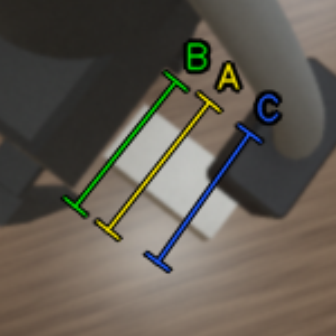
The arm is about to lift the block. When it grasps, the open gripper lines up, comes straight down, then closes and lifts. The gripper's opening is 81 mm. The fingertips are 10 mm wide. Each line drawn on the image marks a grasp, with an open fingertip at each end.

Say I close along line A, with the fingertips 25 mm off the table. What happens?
It's held firmly, and lifts cleanly.
